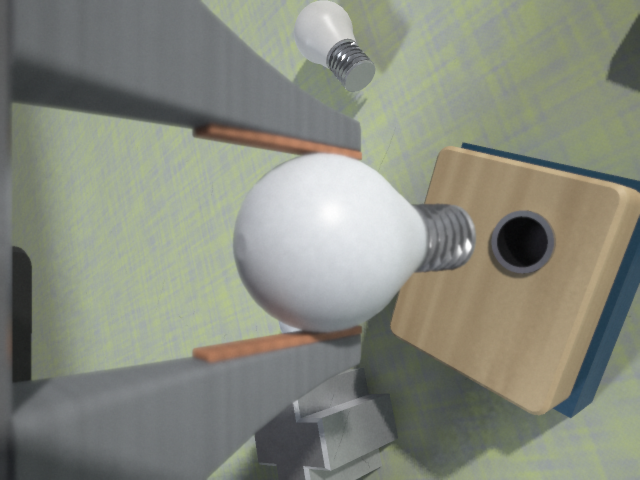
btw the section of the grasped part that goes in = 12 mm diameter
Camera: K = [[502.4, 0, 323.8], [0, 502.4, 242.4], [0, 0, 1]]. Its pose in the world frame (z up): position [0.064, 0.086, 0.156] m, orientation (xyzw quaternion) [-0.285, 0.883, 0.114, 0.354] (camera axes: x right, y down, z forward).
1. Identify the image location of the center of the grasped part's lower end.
(452, 236)
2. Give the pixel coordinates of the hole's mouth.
(521, 241)
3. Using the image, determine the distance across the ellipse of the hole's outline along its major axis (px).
51
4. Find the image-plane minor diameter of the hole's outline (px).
51
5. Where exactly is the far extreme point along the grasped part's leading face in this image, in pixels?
(429, 236)
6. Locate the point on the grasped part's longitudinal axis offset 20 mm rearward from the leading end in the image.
(362, 241)
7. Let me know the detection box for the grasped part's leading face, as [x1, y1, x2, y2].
[429, 205, 477, 268]
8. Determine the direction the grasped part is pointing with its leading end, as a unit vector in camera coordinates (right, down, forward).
[0.85, -0.04, 0.53]
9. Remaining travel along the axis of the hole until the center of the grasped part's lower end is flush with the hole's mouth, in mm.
39.7 mm
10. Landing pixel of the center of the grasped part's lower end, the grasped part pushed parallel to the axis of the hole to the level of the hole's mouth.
(536, 238)
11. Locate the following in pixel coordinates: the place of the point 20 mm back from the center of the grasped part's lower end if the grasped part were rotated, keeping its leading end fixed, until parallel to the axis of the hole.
(385, 235)
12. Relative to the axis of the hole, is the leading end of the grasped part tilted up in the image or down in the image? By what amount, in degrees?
2° up
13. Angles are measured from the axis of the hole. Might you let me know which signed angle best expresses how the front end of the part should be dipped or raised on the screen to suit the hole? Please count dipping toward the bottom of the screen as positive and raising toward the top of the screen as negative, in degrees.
+2°
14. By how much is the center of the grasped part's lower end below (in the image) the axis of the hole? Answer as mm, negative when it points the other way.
-0.9
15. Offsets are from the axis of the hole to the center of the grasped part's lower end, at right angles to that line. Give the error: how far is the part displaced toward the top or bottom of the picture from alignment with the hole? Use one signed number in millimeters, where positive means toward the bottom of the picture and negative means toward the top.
-0.9 mm
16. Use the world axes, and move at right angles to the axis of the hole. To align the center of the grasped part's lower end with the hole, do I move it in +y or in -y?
+y
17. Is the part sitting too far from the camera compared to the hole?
No
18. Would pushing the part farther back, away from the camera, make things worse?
No
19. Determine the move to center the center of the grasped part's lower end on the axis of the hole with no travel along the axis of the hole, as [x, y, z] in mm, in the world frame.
[2.5, 2.8, 0.0]
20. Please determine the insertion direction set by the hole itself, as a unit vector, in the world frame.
[0.00, 0.00, -1.00]
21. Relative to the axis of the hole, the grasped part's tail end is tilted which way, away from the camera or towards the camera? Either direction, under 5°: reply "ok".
away
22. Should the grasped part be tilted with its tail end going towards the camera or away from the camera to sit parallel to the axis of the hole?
towards
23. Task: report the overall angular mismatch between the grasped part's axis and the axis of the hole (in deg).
14
